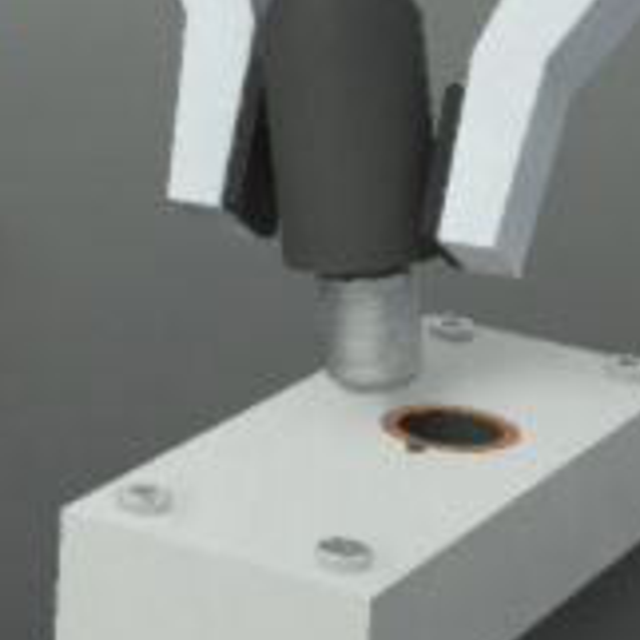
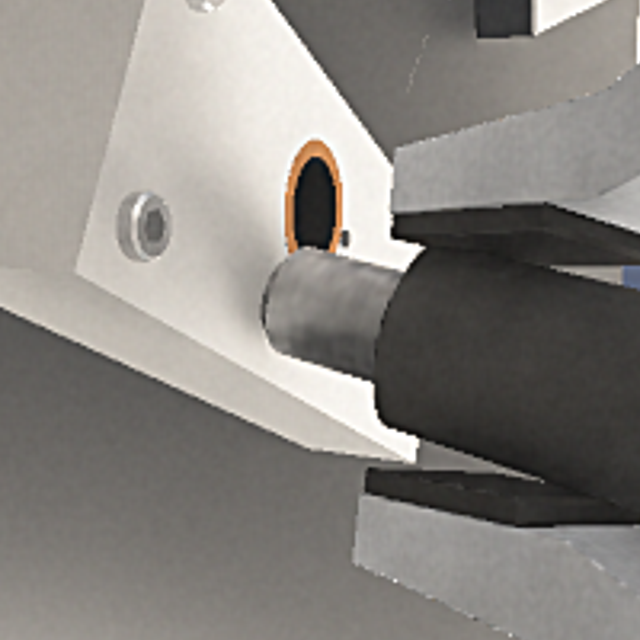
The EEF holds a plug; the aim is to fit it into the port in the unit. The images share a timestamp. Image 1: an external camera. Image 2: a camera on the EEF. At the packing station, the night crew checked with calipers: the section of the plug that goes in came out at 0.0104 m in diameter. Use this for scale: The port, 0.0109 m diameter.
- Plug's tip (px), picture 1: (376, 384)
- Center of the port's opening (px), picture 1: (449, 428)
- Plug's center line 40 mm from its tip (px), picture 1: (339, 12)
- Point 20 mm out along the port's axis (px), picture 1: (466, 241)
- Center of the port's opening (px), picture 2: (315, 210)
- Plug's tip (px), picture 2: (282, 296)
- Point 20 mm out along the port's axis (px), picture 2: (510, 216)
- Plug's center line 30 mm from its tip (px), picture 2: (597, 387)
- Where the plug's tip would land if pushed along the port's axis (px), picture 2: (274, 296)
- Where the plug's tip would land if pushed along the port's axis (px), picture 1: (376, 392)

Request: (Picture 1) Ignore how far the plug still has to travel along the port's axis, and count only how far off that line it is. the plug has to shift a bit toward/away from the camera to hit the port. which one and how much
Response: toward, 9.0 mm

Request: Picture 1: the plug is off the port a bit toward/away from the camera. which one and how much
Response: away, 9.0 mm

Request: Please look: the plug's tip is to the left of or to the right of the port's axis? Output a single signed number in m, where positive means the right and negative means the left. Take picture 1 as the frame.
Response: -0.0078

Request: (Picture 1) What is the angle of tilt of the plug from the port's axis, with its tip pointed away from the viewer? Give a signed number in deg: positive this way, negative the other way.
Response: -4.1

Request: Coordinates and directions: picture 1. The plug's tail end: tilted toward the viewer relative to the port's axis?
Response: No

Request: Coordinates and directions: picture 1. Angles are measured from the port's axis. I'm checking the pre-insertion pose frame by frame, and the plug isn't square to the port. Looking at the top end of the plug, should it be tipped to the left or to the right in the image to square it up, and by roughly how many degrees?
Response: To the right, about 10.0°

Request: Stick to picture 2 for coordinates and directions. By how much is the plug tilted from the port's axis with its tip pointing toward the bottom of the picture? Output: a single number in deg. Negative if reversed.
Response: -10.3

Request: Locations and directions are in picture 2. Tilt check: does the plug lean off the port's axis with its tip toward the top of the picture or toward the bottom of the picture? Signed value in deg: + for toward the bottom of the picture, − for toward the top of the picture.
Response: -10.3
